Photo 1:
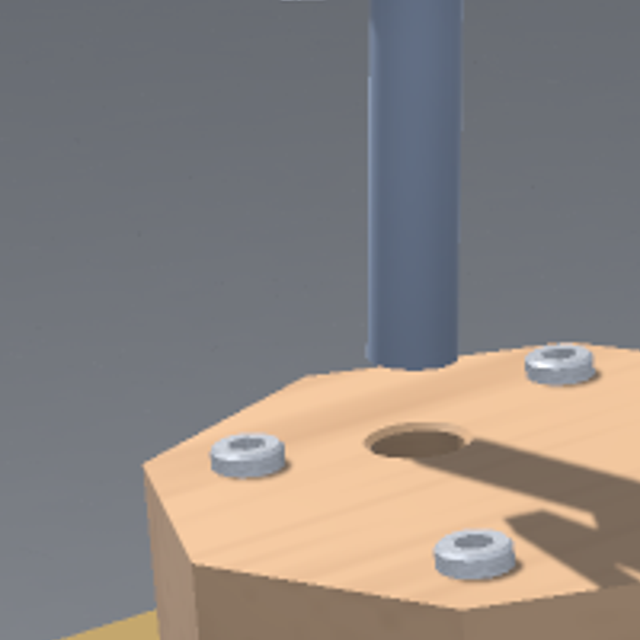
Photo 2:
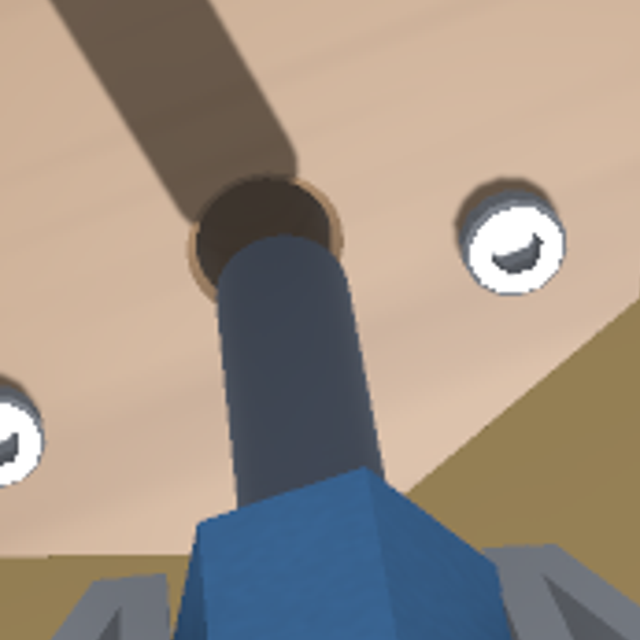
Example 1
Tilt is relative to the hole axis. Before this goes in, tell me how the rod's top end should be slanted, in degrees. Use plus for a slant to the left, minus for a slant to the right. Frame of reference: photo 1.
+4.3°

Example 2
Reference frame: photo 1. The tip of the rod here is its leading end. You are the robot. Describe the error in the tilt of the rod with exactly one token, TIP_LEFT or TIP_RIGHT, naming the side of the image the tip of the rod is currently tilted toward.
TIP_LEFT
